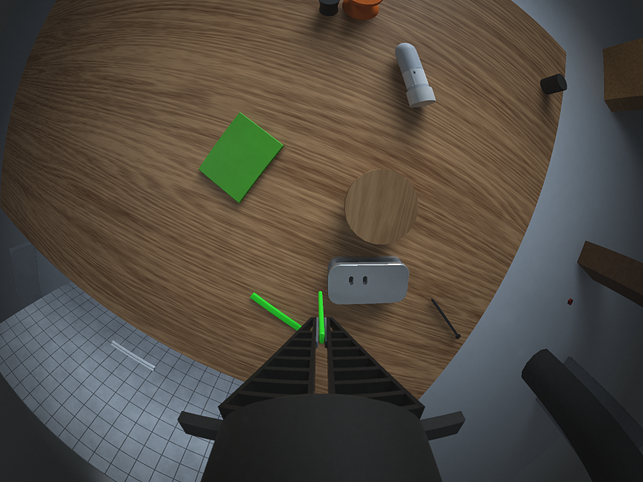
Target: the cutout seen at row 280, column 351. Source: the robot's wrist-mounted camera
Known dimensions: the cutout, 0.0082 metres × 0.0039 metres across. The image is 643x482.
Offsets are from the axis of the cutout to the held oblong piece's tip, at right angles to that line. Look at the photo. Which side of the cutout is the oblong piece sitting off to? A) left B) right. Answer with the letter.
A
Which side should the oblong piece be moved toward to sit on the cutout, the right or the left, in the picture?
right
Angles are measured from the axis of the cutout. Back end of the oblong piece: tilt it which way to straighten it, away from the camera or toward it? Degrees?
Away from the camera, 6°
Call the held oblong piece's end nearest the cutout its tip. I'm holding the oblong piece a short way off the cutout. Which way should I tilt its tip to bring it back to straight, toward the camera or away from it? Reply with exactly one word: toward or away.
toward
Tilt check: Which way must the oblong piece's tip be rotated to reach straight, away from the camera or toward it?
The tip must be rotated 6° toward the camera.
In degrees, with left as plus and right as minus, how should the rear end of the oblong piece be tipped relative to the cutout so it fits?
+2°
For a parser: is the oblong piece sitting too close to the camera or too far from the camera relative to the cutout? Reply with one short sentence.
It is too far from the camera.
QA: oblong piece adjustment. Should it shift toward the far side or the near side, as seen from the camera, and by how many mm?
Near side, 8.9 mm
